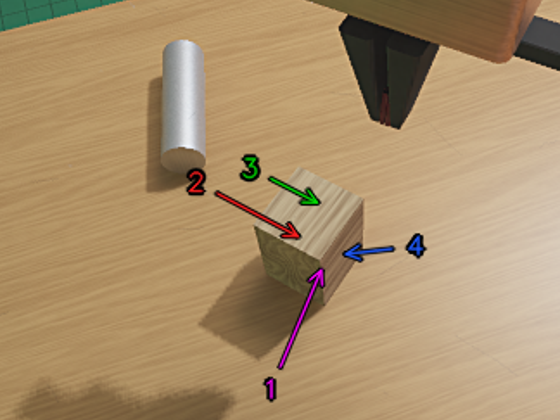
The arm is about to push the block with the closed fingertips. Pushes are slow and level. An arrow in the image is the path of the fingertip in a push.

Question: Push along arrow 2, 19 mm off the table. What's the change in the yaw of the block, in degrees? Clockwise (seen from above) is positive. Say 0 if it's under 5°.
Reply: 0
